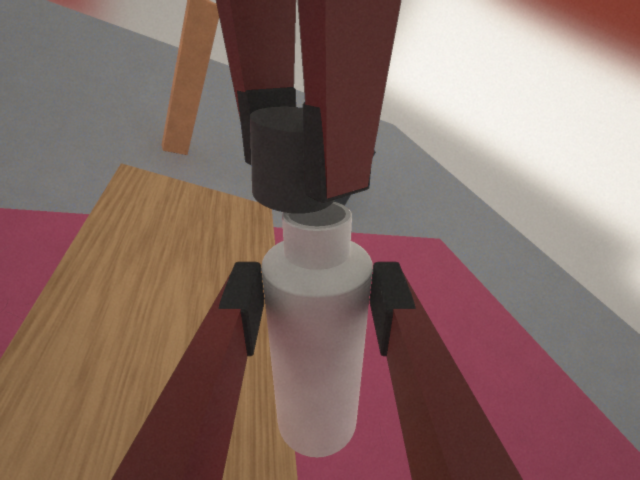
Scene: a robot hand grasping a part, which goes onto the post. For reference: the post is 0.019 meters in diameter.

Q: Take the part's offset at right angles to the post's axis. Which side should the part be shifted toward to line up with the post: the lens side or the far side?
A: the lens side

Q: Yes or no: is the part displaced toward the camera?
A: No

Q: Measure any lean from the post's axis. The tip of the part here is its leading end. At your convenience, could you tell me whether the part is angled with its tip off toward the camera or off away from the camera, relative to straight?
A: Away

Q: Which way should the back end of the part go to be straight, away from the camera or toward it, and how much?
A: Away from the camera, 4 degrees.

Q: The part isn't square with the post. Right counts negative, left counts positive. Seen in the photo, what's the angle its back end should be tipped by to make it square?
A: 5°

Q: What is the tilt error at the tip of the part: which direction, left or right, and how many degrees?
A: Left, 5°

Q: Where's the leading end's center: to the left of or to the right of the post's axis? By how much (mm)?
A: Left, 6.3 mm

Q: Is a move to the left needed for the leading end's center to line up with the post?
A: No
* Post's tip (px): [317, 213]
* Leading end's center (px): [294, 193]
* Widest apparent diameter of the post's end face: 70 px
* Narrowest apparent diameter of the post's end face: 30 px
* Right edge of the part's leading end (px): [335, 195]
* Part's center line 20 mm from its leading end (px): [297, 122]
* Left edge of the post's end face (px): [281, 213]
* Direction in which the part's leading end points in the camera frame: [-0.08, 0.82, 0.57]
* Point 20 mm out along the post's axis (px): [317, 137]
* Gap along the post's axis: 2.0 mm
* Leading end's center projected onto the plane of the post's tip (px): [294, 199]
